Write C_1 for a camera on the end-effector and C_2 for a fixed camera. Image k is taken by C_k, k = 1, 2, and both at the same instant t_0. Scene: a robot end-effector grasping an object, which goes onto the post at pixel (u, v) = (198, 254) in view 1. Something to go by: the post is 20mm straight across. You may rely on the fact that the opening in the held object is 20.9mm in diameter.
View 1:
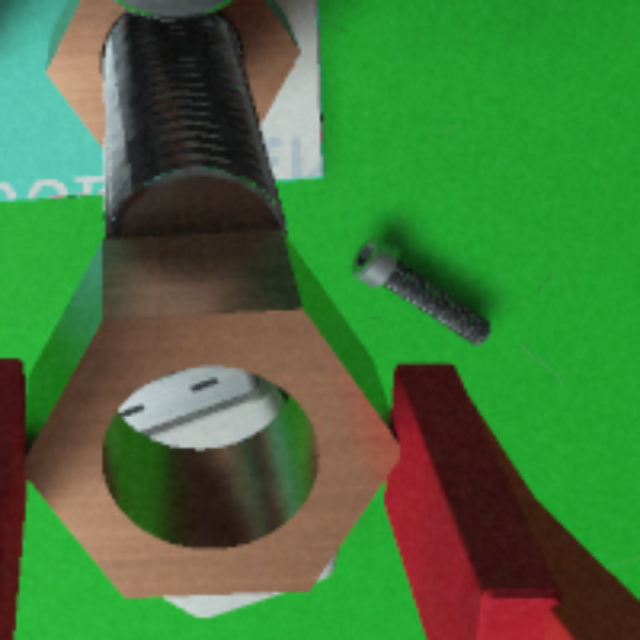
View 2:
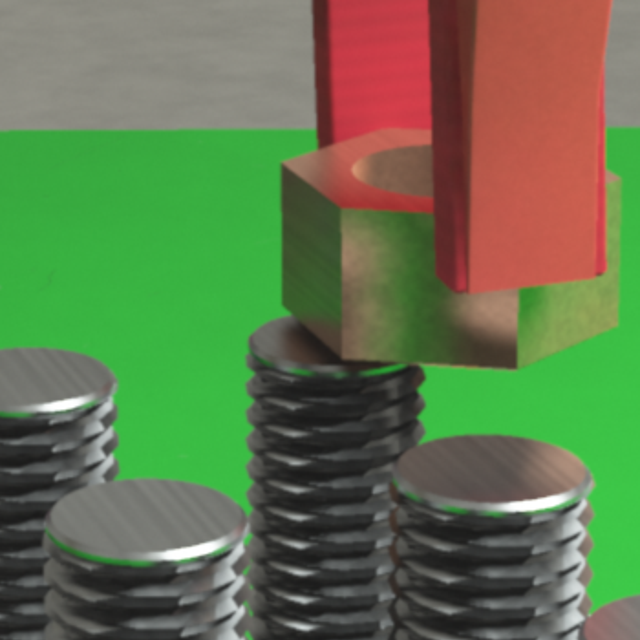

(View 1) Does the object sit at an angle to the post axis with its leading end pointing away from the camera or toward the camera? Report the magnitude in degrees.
0.0 degrees
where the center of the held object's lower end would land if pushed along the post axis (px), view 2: (447, 326)
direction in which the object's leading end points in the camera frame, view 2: [0.03, 0.97, 0.24]
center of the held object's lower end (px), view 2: (447, 317)
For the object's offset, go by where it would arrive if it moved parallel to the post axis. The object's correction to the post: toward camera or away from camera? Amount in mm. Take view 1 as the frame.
Toward camera, 12.9 mm.
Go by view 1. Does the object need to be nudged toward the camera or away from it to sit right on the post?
Toward it
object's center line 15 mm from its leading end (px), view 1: (208, 448)
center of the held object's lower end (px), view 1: (198, 366)
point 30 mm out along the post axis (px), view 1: (220, 415)
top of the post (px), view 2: (335, 337)
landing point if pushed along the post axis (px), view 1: (198, 361)
